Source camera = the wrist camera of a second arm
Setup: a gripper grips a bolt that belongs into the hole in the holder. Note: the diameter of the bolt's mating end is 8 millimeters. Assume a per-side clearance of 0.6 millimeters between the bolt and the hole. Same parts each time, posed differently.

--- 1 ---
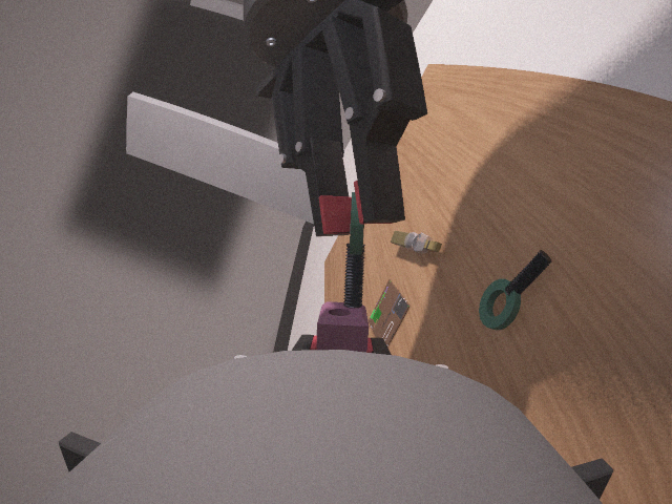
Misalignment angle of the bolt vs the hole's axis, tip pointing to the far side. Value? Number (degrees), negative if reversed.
0
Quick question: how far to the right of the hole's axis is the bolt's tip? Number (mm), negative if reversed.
5.3
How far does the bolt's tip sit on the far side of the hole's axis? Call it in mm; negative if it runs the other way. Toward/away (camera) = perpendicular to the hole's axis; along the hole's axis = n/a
4.0
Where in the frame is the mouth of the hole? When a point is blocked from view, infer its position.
(339, 312)
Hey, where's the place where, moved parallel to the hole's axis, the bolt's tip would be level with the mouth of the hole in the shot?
(352, 309)

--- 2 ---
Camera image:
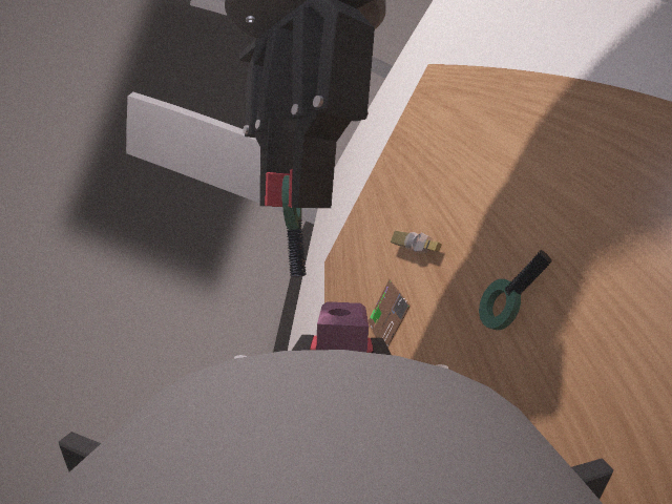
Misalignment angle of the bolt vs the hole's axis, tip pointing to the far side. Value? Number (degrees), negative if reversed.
0
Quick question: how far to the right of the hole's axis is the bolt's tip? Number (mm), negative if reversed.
-18.2
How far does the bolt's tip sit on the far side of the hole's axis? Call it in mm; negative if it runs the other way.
24.3
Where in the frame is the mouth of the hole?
(339, 312)
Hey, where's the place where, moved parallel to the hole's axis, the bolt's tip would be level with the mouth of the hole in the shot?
(297, 295)

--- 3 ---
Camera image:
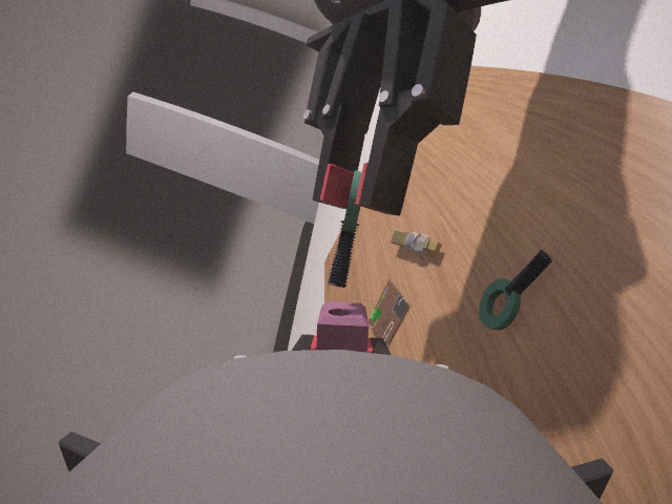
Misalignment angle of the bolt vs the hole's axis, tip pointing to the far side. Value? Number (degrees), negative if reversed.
-5
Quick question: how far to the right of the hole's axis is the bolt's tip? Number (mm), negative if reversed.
-1.5
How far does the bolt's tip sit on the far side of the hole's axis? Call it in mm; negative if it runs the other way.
1.2
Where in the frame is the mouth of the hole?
(339, 312)
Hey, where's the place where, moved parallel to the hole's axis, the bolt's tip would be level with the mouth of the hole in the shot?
(335, 311)

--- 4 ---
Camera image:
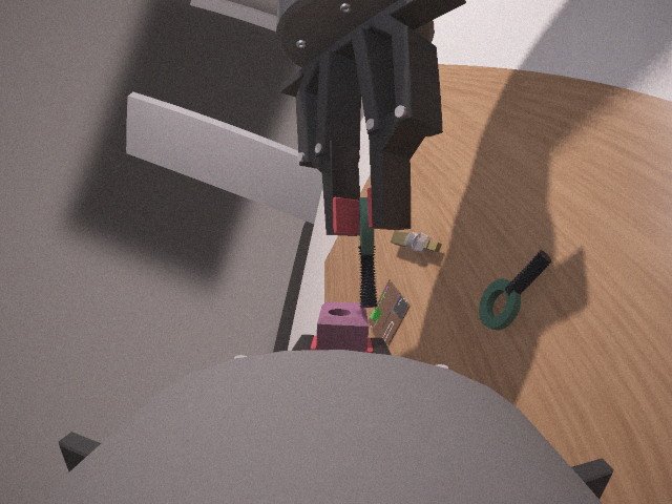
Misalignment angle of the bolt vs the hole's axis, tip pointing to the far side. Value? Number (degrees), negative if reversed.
-10
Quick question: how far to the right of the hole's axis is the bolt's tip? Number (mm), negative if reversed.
11.9
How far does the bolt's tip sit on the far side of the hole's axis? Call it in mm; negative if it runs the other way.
7.0
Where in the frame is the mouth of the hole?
(339, 312)
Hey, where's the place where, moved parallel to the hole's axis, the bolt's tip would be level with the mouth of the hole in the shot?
(368, 308)

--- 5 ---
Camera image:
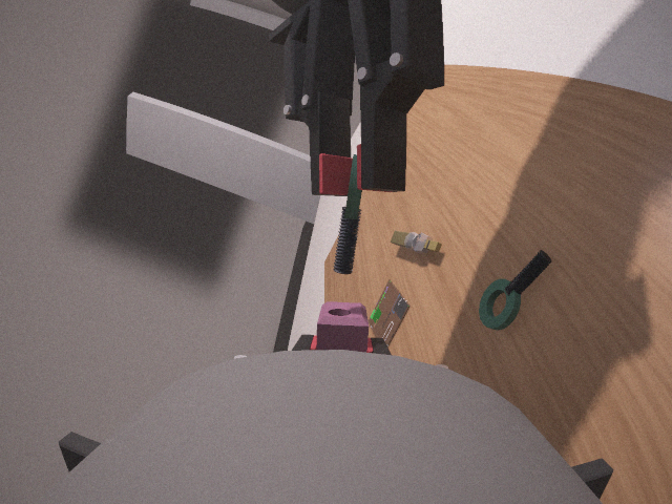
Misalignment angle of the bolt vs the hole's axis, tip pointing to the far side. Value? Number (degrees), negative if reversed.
6
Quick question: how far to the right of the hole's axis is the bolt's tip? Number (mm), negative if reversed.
0.5
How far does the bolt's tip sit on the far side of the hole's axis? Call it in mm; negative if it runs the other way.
2.8
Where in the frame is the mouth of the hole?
(339, 312)
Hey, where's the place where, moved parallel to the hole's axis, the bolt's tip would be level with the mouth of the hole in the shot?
(340, 310)

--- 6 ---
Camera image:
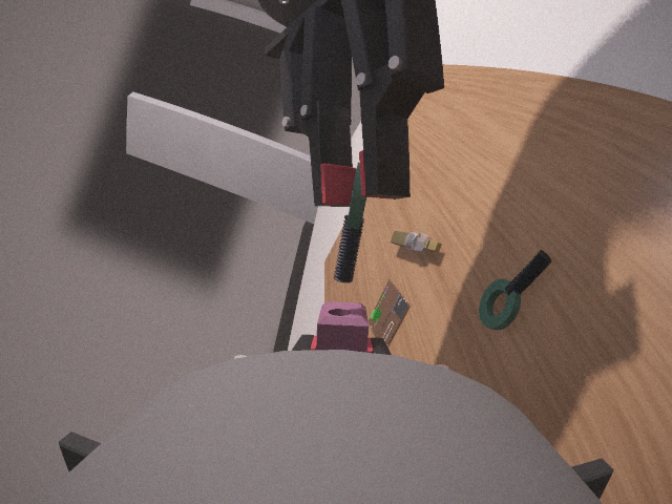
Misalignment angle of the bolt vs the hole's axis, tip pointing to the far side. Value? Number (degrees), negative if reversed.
9
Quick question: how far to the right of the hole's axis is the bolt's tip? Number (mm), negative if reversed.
0.9
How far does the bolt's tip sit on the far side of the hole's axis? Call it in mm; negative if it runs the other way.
1.8
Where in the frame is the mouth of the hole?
(339, 312)
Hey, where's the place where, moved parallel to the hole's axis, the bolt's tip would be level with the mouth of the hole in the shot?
(341, 311)

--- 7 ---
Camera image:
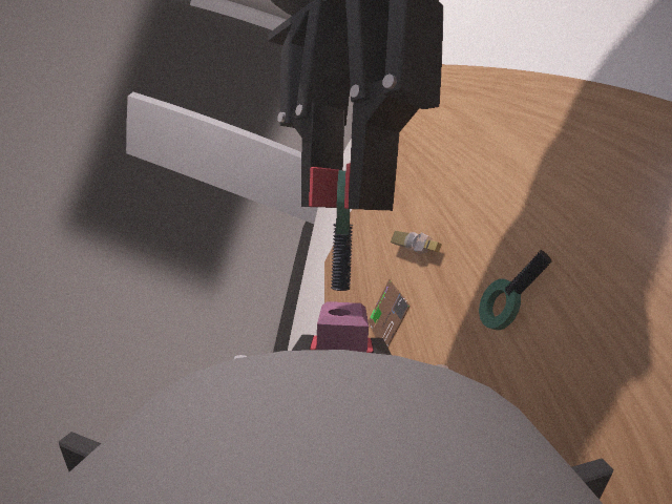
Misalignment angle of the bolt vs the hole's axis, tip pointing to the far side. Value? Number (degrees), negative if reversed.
0
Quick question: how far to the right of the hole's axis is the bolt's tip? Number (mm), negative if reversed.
0.0
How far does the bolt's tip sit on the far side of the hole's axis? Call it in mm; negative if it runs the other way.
0.0
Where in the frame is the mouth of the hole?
(339, 312)
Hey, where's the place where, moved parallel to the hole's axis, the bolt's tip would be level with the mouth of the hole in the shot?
(339, 312)
